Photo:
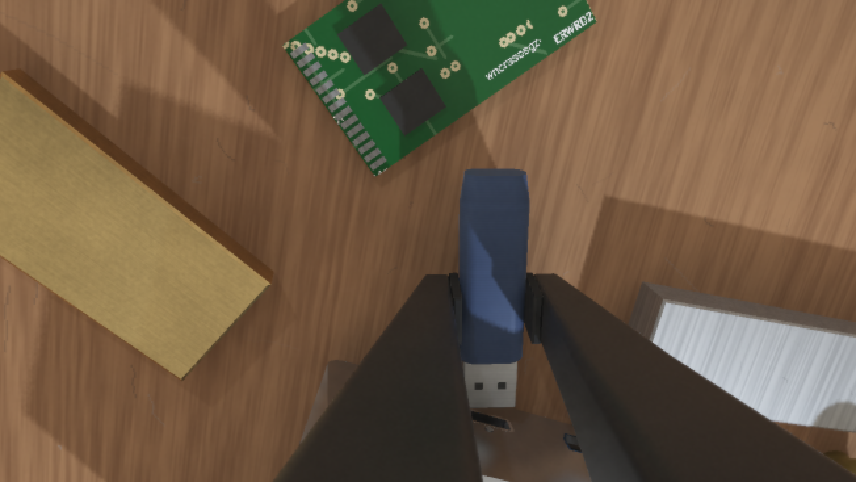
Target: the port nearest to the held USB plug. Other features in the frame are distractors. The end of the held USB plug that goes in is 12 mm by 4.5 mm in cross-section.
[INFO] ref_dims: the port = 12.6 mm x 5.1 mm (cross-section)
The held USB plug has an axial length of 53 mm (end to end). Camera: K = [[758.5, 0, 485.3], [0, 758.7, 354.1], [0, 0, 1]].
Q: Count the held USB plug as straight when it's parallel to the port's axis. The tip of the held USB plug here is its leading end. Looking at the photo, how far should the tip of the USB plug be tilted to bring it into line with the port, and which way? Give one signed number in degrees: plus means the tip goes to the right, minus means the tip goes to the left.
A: -19°
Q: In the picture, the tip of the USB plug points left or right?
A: right
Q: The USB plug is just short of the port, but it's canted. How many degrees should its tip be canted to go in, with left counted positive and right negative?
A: +19°
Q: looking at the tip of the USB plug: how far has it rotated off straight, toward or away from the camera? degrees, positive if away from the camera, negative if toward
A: +9°
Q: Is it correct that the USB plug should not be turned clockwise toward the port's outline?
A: Yes
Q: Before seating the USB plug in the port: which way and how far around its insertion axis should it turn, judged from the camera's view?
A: counterclockwise 5°
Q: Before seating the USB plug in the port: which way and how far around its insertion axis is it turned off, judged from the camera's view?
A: clockwise 5°
